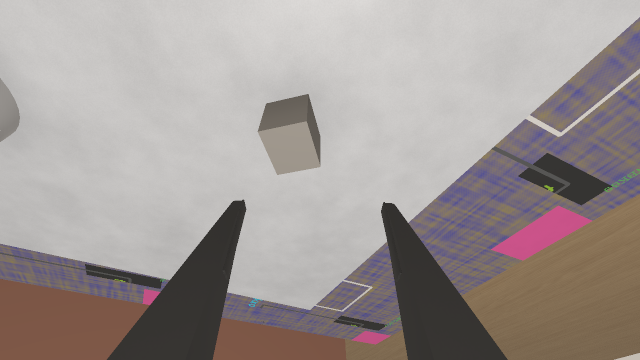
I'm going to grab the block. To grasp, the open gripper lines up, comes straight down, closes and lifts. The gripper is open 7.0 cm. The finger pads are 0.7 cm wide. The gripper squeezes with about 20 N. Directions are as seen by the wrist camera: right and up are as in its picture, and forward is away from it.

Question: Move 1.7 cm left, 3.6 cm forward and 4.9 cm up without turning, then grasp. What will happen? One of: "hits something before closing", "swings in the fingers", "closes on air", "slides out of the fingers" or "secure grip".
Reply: secure grip

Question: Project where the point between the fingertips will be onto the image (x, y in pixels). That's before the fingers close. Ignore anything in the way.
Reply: (289, 123)

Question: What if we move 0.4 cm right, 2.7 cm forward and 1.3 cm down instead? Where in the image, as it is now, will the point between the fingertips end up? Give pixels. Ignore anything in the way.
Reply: (321, 223)

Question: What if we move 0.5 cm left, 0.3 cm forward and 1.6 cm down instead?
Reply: (304, 235)
